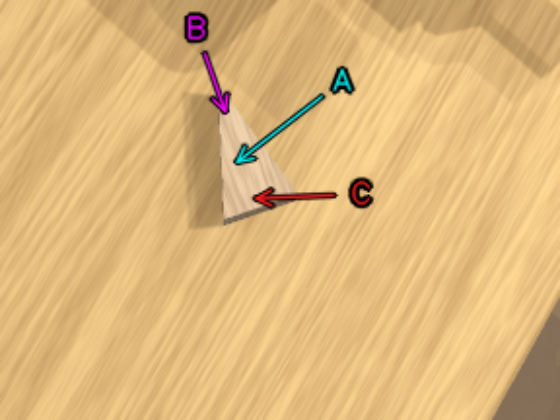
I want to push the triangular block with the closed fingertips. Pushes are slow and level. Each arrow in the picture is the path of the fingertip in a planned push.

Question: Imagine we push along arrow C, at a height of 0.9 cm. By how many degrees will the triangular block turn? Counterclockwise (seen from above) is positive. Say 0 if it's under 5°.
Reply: -21
